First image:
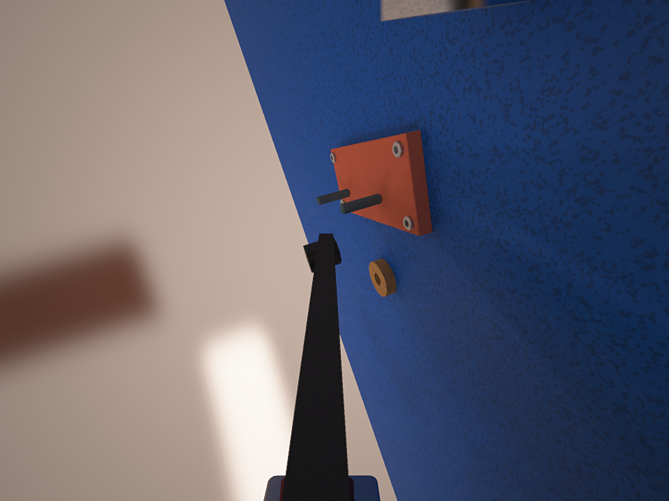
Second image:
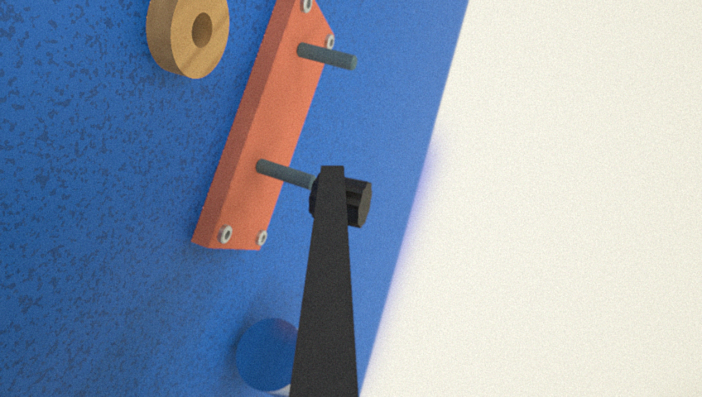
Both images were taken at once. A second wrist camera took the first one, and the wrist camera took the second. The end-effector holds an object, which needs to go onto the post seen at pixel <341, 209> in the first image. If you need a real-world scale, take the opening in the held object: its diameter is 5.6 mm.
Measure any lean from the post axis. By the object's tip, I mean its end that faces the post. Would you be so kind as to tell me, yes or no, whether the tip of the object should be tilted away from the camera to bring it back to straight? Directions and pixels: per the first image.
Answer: Yes
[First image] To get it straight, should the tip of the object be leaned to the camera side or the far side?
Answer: Lean it 6° to the far side.
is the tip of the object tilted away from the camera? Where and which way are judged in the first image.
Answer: no
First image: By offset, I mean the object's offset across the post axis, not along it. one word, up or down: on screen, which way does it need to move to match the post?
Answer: up
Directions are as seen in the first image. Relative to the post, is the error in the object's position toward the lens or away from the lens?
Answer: Away from the lens
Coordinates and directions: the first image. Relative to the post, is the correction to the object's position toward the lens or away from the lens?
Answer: Toward the lens
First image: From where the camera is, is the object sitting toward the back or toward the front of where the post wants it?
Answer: back
